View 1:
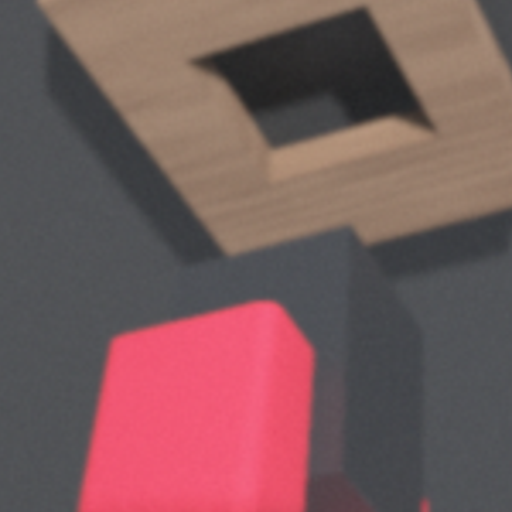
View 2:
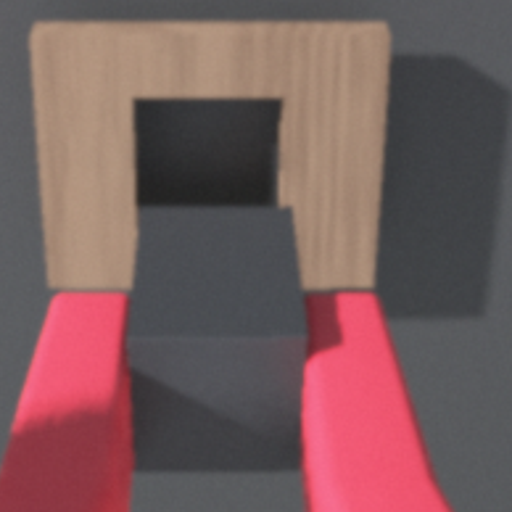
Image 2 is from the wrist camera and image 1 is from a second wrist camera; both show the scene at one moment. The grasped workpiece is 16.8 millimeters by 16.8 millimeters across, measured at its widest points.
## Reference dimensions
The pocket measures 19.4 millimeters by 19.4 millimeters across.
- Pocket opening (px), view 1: (315, 98)
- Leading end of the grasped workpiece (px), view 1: (302, 301)
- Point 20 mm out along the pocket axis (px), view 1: (305, 252)
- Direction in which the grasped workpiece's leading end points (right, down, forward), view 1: [0.05, -0.75, 0.65]
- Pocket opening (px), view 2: (208, 164)
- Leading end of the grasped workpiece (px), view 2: (216, 270)
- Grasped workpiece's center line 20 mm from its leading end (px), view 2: (217, 379)
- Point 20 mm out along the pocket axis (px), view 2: (207, 245)
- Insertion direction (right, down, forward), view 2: [0.00, -0.46, 0.89]
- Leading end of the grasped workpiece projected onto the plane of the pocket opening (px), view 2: (216, 168)
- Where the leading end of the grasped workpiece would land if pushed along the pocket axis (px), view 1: (314, 106)

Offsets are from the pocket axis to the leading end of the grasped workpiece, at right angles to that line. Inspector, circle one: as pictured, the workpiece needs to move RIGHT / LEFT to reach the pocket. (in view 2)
Left

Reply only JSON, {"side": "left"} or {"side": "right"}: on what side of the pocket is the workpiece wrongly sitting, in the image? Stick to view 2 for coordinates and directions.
{"side": "right"}

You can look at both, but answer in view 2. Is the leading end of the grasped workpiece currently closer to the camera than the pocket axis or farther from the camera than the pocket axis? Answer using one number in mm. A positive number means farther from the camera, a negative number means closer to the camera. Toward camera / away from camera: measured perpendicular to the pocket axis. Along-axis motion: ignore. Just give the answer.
0.5

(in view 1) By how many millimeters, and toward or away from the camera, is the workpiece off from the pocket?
1.1 mm away from the camera.
